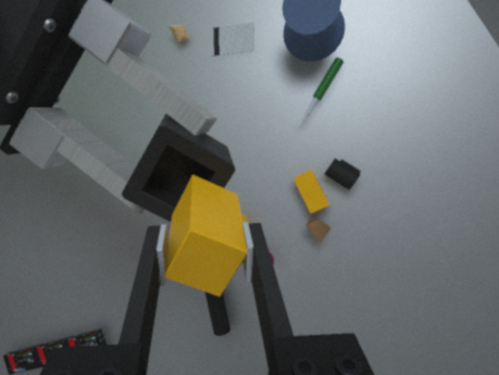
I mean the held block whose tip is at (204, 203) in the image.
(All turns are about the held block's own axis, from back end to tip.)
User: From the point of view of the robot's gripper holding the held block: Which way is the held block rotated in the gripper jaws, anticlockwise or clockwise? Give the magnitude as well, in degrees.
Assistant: clockwise, 27°
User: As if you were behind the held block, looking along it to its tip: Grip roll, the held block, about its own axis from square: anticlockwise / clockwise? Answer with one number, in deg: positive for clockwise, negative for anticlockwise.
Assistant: 27
